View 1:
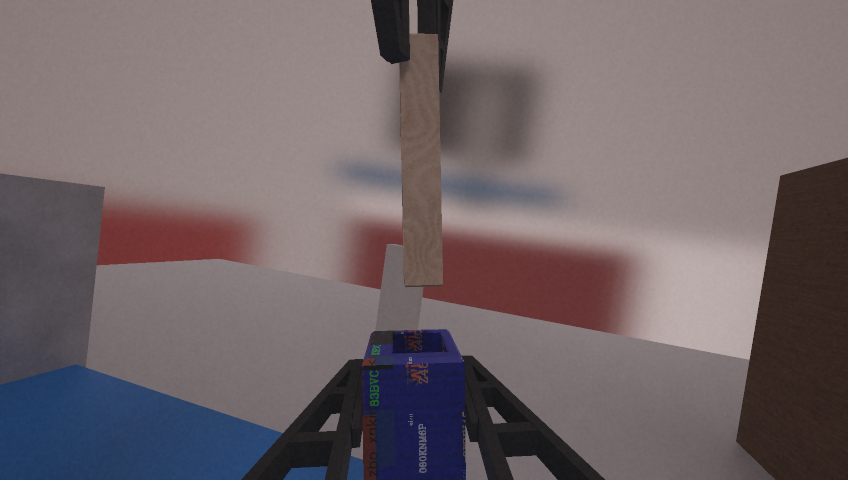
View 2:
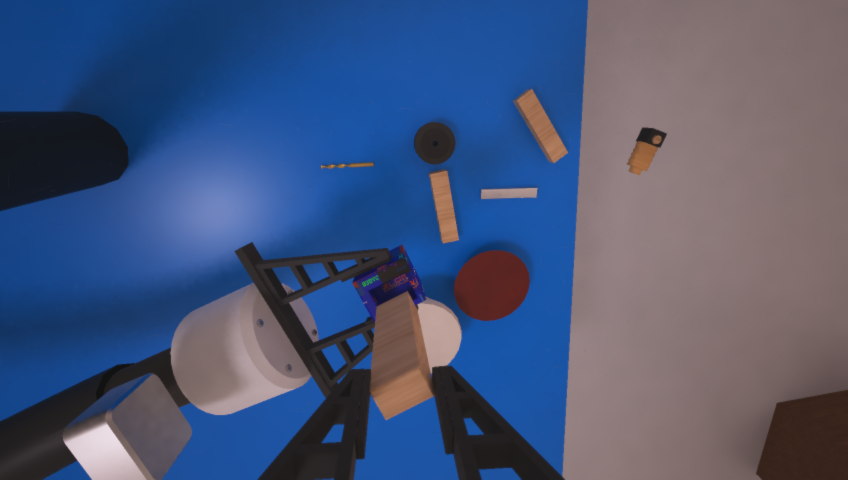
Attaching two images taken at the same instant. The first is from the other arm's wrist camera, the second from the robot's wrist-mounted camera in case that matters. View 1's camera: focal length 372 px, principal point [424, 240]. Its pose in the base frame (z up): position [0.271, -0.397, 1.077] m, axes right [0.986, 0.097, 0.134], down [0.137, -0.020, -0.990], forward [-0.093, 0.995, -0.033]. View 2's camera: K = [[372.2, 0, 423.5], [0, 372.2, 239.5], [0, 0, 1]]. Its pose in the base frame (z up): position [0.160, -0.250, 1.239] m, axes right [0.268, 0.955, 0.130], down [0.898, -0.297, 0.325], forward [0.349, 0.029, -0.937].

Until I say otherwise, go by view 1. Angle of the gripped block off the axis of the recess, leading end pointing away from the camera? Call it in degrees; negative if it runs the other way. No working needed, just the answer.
-0.4
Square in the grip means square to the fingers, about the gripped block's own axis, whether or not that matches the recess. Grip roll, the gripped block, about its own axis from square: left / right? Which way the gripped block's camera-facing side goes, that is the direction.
right
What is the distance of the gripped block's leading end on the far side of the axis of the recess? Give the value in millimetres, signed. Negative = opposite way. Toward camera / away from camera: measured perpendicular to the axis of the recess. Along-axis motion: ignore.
+1
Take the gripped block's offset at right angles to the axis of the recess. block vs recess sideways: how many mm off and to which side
2 mm, right
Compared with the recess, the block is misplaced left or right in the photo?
Right
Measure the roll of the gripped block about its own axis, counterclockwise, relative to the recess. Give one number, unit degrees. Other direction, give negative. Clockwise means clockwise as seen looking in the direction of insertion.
0.0
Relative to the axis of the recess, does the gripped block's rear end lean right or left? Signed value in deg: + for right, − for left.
-0.5
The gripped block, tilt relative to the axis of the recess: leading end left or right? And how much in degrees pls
right, 0.5 deg
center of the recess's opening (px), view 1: [418, 341]
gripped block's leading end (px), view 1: [422, 283]
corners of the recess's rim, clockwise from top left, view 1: [393, 332], [439, 331], [448, 351], [391, 353]
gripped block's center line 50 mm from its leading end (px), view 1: [419, 138]
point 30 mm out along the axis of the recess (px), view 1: [417, 253]
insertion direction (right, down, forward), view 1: [0.01, 1.00, 0.02]
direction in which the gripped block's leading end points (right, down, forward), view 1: [0.02, 1.00, 0.01]
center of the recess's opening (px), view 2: [393, 294]
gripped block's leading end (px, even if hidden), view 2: [397, 308]
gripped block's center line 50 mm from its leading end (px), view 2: [399, 350]
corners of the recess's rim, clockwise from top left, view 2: [368, 291], [404, 273], [417, 298], [382, 315]
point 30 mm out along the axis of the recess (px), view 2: [393, 313]
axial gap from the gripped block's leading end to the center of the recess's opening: 20 mm
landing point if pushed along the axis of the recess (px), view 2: [396, 296]
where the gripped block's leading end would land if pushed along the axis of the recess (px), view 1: [422, 339]
